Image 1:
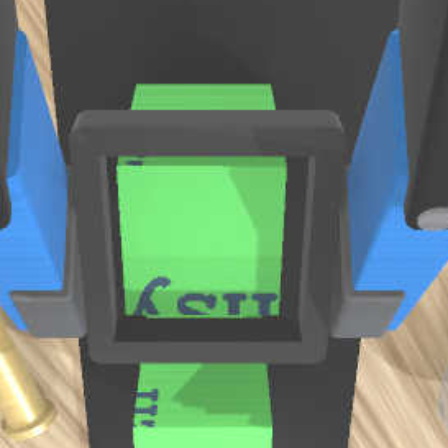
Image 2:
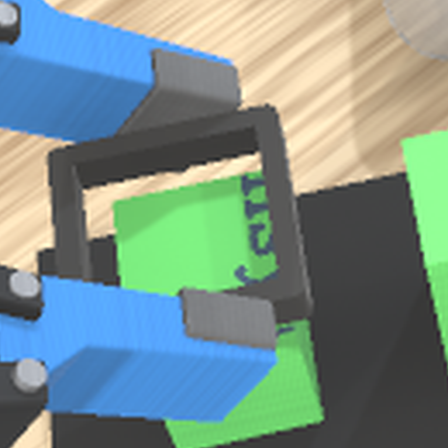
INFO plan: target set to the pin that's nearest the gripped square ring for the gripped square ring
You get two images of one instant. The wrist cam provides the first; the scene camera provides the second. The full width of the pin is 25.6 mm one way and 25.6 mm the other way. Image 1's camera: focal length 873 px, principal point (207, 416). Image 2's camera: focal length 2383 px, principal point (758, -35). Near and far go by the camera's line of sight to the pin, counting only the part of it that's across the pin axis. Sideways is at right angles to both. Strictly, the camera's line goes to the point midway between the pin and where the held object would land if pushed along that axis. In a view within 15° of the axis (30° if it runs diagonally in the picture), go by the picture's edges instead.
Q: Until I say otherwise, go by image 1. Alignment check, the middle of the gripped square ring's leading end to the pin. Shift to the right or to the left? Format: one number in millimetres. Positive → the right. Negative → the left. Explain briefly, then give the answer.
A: Leading end at (207, 233), pin at (202, 244)
Gap along the axis ≈ 0.2 mm
Pushed straight on, it lands at (207, 232)
Its miss has a component of 5.5 px to the right
Scale that way ≈ 6.3 px/mm
Offset = 5.5 / 6.3 = 0.9 mm
Answer: -0.9

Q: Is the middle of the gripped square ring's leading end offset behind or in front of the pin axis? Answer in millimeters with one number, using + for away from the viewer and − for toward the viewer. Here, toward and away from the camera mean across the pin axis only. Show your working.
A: Image 1: leading end at (207, 233), pin at (202, 244)
Image 2: leading end at (183, 245), pin at (196, 248)
Let g be the gap along the axis, d the offset away from image 1's camera, and s the offset to the right in image 1
s ≈ 0.9 mm
In image 1 it looks -1.8 mm out along the axis: 0.42 g + 0.91 d - 0.01 s = -1.8
In image 2 it looks 1.2 mm out along the axis: 0.55 g - 0.16 d + 0.82 s = 1.2
Solving: g = 0.2 mm, d = -2.1 mm
Answer: -2.1

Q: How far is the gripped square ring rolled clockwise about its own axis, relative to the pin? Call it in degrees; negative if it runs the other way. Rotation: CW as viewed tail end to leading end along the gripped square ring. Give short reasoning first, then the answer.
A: Across its leading end, its midline runs from (85, 233) to (329, 233)
Matched to the pin, that would run from (85, 233) to (329, 233)
So it's rolled about 0°
Answer: 0
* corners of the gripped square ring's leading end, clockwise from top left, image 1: (74, 109), (340, 109), (320, 338), (95, 338)
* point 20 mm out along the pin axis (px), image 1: (200, 305)
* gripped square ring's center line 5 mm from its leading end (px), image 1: (207, 247)
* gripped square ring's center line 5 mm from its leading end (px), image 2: (177, 229)
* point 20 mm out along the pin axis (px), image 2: (172, 183)
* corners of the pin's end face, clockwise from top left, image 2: (111, 201), (264, 169), (283, 296), (125, 331)
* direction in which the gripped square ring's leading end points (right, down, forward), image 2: [0.00, 0.62, 0.79]
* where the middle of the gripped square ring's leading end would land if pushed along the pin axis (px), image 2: (183, 246)
